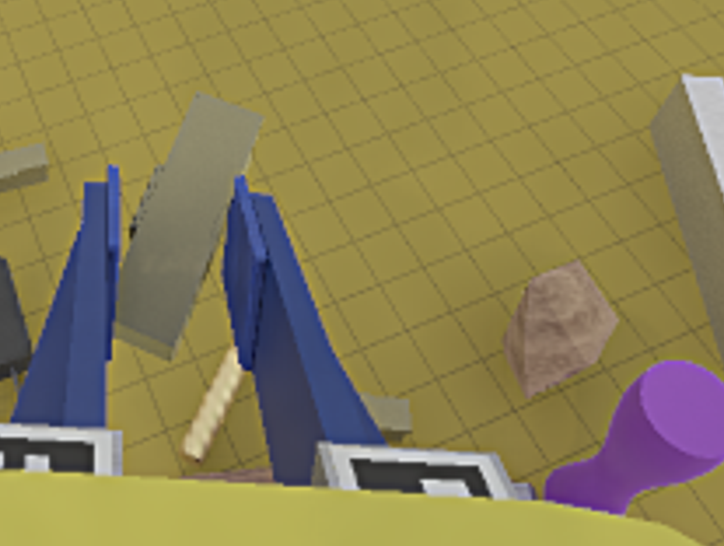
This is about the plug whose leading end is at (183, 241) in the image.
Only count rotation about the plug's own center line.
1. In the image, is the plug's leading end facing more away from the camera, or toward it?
away
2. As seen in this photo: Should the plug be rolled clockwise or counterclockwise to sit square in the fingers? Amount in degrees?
20.6° counterclockwise
